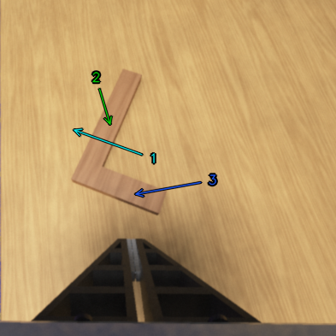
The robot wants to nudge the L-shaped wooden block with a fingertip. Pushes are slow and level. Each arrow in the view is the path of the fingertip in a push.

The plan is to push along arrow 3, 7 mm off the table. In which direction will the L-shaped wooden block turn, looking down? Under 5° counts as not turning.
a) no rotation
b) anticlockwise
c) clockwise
c

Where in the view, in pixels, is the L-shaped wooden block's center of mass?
(115, 144)

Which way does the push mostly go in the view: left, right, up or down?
left

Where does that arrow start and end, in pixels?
From (200, 182) to (136, 194)
